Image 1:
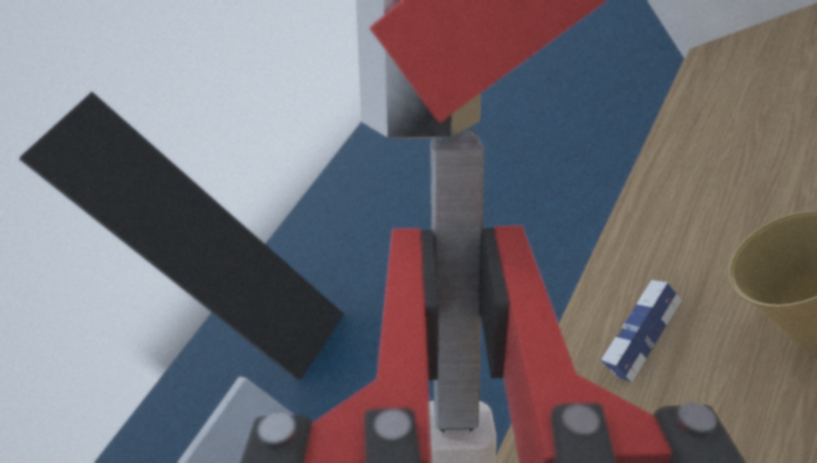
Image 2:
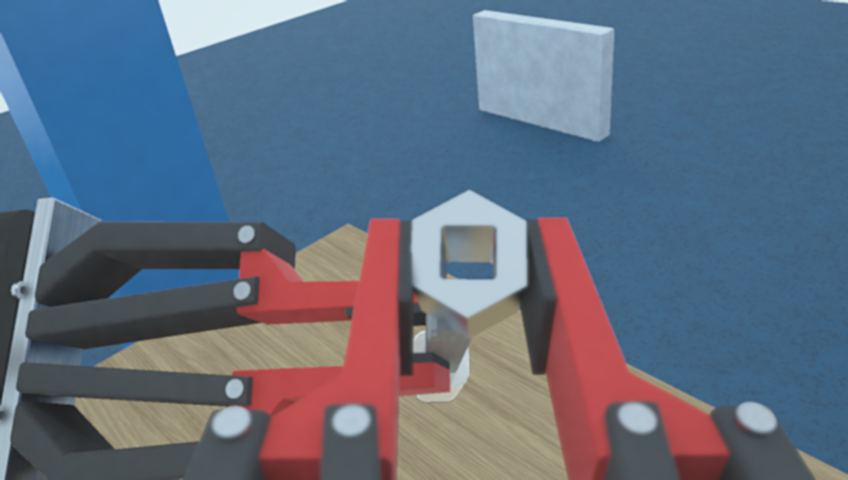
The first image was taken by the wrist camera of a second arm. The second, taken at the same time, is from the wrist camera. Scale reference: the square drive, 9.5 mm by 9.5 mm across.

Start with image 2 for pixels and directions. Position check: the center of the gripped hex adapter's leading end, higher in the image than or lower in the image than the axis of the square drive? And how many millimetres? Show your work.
Leading end at (469, 284), square drive at (449, 317)
Gap along the axis ≈ 1.2 mm
Pushed straight on, it lands at (469, 285)
Its miss has a component of 31.1 px toward the top of the picture
Scale that way ≈ 4.64 px/mm
Offset = 31.1 / 4.64 = 6.7 mm
Answer: Higher, 6.7 mm

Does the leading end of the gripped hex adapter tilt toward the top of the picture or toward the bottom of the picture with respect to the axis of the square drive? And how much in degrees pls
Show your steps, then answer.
Leading end at (469, 284)
20 mm back along its center line: (468, 260)
If it were straight, that would be at (477, 258)
The difference has a component of 1.5 px toward the bottom of the picture
At about 5.28 px/mm, that's 1.5 / 5.28 = 0.3 mm
Its back end leans asin(0.3 / 20) = 1° that way, so its leading end points toward the top of the picture
Answer: Up, 1°

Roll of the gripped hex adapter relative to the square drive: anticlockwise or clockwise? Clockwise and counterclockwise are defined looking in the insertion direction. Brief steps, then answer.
Across its leading end, its midline runs from (422, 283) to (517, 285)
Matched to the square drive, that would run from (422, 285) to (517, 283)
So it's rolled about 3° clockwise
Answer: Clockwise

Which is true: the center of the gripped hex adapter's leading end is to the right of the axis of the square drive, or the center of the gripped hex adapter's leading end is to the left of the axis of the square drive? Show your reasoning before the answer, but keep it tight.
Leading end at (469, 284), square drive at (449, 317)
Gap along the axis ≈ 1.2 mm
Pushed straight on, it lands at (469, 285)
Its miss has a component of 20.4 px to the right
Scale that way ≈ 4.73 px/mm
Offset = 20.4 / 4.73 = 4.3 mm
Answer: Right
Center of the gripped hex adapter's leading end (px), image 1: (420, 122)
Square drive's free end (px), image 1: (456, 133)
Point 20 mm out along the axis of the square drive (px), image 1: (456, 21)
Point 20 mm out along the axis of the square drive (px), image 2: (454, 296)
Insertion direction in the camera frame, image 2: [0.00, 0.30, 0.95]
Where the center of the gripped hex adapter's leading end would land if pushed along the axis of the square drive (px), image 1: (420, 129)

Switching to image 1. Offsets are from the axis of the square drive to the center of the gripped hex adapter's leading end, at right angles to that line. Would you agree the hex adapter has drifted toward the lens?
No

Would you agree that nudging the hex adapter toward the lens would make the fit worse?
No
